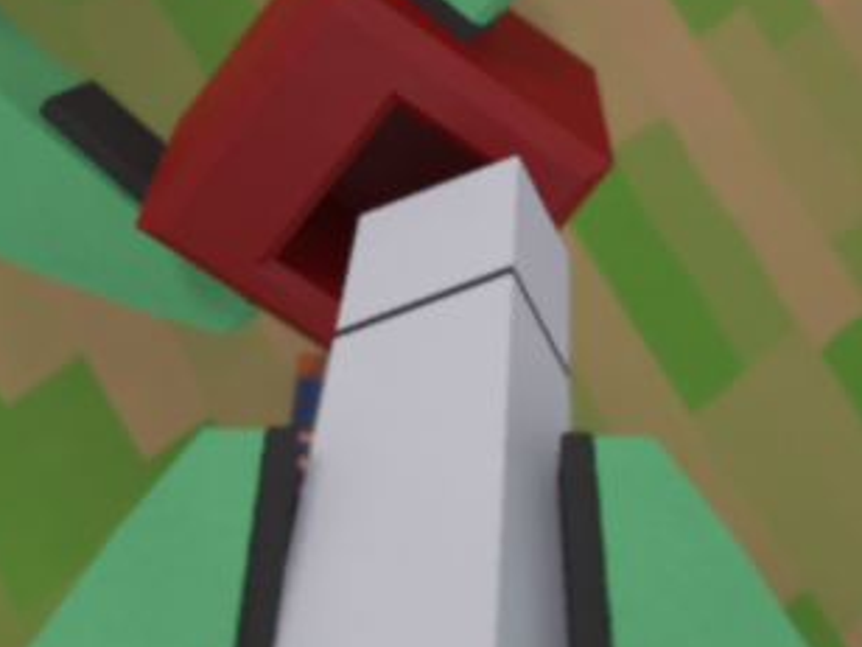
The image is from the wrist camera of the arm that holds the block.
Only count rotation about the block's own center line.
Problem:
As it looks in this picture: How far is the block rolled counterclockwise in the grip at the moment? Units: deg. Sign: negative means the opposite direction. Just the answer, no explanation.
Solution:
27

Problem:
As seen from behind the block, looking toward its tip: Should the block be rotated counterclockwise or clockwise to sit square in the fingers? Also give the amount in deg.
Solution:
clockwise, 27°

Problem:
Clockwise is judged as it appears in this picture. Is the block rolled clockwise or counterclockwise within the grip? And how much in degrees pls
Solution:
counterclockwise, 27°

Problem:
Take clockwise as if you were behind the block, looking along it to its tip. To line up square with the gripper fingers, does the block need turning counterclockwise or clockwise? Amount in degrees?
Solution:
clockwise, 27°
